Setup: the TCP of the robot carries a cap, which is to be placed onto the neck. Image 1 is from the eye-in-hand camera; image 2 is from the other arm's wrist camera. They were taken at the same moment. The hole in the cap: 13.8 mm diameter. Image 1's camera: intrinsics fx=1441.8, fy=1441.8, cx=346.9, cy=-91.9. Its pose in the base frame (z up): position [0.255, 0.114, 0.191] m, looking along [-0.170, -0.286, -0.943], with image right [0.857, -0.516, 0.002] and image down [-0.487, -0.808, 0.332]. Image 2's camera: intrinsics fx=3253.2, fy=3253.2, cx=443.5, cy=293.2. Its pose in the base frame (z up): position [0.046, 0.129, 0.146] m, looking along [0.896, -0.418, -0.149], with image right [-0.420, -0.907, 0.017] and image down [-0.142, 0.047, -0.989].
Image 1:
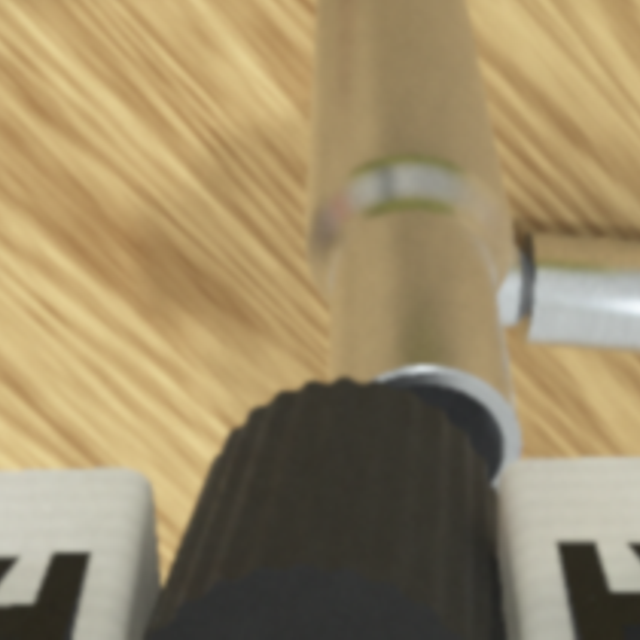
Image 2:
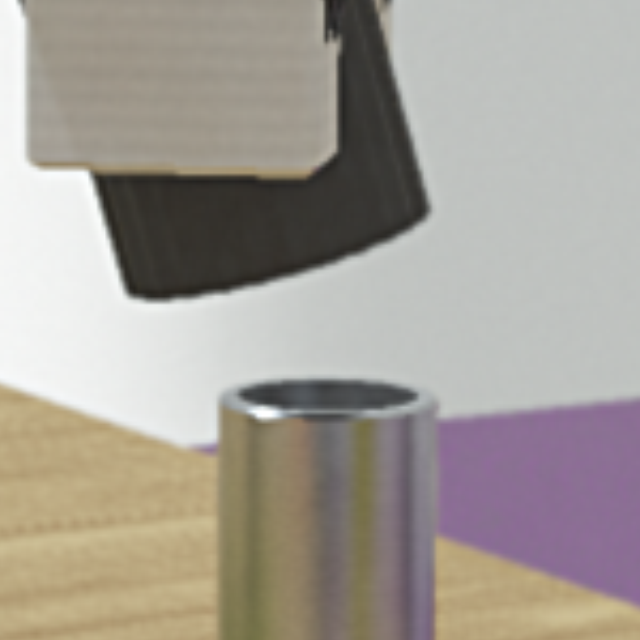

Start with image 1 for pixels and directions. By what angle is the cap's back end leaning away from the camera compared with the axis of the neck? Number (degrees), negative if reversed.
-15.6
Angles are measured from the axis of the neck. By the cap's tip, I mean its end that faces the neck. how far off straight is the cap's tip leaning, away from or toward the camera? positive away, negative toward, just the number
+15.6°
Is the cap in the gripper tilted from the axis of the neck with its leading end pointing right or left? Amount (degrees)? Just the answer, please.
Right, 4.3°
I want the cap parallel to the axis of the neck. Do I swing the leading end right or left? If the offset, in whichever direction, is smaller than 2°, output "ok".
Left
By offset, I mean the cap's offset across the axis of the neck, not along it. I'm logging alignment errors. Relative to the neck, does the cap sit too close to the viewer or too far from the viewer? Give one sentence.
It sits too close to the viewer.
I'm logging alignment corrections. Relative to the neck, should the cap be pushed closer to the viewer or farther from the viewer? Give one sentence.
It should be pushed farther from the viewer.
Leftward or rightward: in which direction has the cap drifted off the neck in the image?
Leftward
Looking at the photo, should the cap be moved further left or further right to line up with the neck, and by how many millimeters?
Further right, 5.0 mm
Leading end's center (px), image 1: [350, 524]
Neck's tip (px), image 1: [424, 450]
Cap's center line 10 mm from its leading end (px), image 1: [334, 614]
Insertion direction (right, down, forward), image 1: [0.00, -0.33, 0.94]
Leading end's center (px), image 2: [278, 251]
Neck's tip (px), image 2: [327, 394]
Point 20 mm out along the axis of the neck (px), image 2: [331, 64]
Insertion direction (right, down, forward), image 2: [-0.02, 0.99, 0.15]
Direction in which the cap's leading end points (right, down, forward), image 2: [0.26, 0.95, 0.20]
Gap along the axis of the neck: 9.4 mm
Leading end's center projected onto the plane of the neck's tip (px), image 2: [276, 408]
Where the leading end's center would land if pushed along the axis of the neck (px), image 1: [349, 422]
